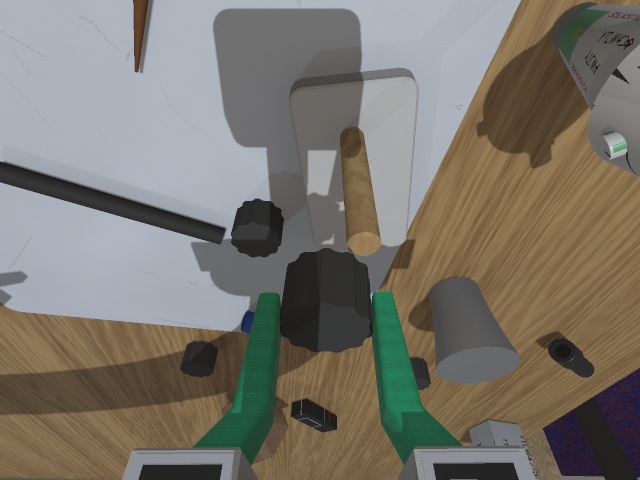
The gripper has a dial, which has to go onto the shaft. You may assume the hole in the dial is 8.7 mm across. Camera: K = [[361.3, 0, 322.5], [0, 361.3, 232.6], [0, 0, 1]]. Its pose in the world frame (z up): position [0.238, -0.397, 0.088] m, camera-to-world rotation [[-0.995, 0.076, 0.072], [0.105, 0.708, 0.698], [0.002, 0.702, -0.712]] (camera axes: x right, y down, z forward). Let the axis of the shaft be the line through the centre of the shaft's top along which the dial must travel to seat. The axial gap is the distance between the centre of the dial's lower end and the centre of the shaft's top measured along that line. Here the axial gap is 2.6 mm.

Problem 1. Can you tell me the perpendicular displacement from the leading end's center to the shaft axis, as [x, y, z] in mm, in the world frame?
[-9.7, -7.4, 0.0]
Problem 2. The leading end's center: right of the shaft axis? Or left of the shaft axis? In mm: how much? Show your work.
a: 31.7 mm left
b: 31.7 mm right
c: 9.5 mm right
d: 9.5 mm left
Leading end at [327, 276], shaft at [364, 246]
Gap along the axis ≈ 2.6 mm
Pushed straight on, it lands at [327, 268]
Its miss has a component of 38.1 px left
Scale that way ≈ 3.99 px/mm
Offset = 38.1 / 3.99 = 9.5 mm
So: d
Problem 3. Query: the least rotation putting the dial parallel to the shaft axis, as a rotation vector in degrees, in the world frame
[0, -2, 0]
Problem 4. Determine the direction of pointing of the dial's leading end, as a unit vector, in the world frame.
[-0.04, 0.00, -1.00]
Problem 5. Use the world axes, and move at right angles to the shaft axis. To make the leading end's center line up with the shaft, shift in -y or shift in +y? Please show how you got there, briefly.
Move right ≈ 9.6 mm, along [-1.00, 0.02, 0.00]
Move away from the camera ≈ -7.6 mm, along [0.02, 1.00, 0.00]
y: 9.6 × 0.02 + -7.6 × 1.0 = -7.4 mm
So: -y
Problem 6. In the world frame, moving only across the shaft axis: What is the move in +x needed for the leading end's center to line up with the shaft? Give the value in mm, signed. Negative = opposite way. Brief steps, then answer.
Move right ≈ 9.6 mm, along [-1.00, 0.02, 0.00]
Move away from the camera ≈ -7.6 mm, along [0.02, 1.00, 0.00]
x: 9.6 × -1.0 + -7.6 × 0.02 = -9.8 mm
So: -9.8
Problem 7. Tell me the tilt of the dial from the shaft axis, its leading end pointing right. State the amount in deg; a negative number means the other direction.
2
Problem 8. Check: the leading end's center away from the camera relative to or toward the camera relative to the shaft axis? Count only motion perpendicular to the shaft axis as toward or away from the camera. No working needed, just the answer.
Away
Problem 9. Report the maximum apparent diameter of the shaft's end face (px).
28 px
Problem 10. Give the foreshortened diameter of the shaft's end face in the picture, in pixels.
19 px
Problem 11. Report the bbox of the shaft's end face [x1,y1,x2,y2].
[350, 236, 378, 255]
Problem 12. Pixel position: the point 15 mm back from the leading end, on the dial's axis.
[325, 329]
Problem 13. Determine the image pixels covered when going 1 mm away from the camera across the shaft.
2.8
